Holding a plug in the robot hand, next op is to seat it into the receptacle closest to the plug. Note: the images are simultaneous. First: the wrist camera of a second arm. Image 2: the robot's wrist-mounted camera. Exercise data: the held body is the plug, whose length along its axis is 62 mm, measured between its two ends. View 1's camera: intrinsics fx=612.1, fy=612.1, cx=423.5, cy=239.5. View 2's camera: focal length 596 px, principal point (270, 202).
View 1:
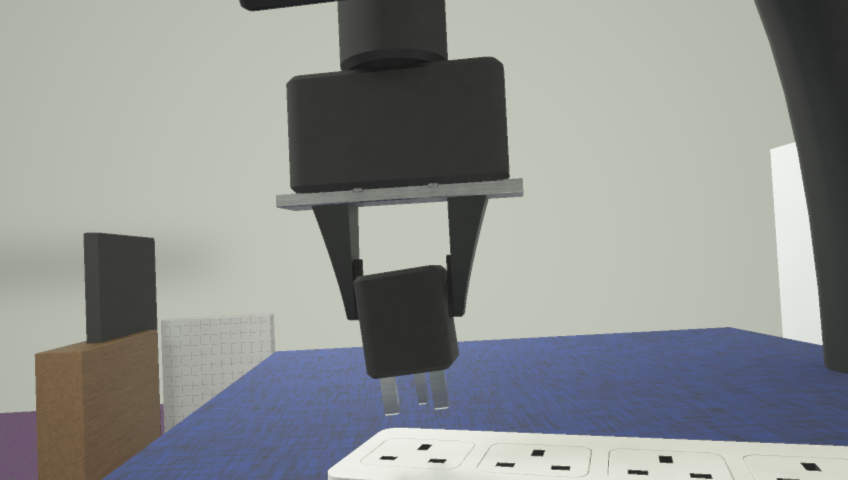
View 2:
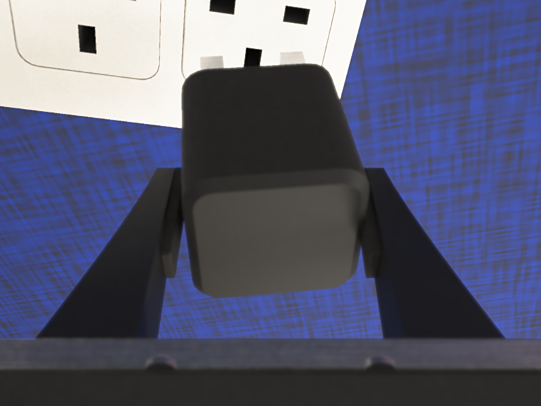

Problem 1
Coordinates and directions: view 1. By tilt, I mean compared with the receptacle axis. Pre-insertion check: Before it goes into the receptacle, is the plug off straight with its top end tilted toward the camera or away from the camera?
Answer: Its top end is tilted 2.3° away from the camera.
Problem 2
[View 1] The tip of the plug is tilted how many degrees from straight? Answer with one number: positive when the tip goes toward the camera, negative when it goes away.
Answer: +2.3°
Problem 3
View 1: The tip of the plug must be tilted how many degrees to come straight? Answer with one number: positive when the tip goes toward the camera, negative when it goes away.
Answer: -2.3°
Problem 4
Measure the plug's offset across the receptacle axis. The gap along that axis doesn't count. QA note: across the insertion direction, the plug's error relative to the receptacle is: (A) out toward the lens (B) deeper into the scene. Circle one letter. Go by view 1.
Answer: B
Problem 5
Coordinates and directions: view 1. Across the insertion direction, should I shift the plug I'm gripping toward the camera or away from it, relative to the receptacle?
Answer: I should shift it toward the camera.
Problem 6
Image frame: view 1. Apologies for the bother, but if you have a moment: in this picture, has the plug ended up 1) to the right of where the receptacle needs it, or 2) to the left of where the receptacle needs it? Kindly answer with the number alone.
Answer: 1
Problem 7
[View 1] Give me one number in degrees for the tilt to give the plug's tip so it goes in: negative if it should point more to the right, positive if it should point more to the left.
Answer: +6.0°
